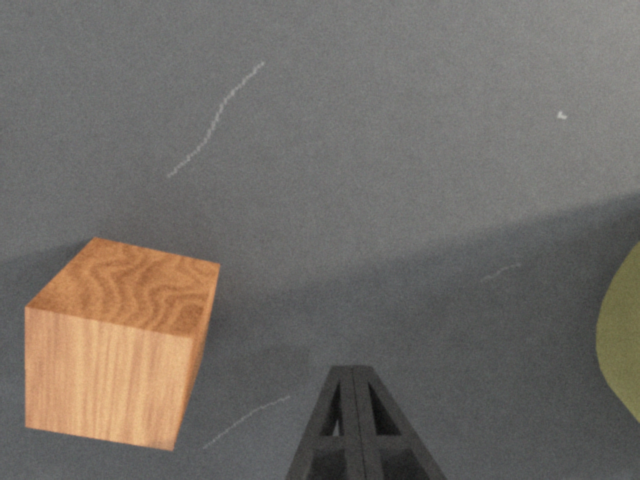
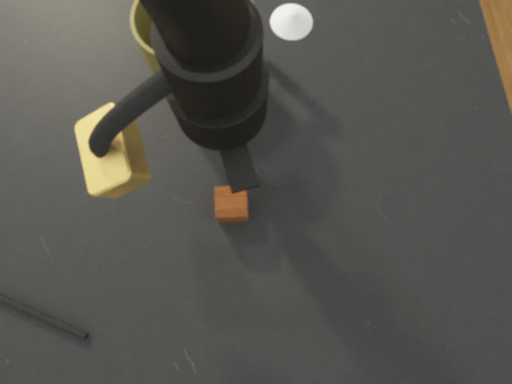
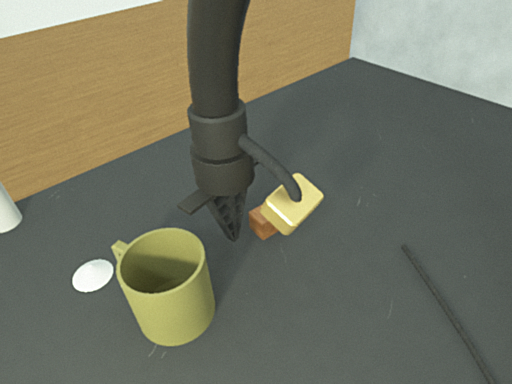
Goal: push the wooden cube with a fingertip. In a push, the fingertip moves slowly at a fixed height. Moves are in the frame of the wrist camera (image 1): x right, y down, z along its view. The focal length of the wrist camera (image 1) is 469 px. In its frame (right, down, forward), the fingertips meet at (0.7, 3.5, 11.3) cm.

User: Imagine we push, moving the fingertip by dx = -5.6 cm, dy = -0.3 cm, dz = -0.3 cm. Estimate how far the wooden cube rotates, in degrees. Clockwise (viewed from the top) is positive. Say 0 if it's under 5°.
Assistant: 39
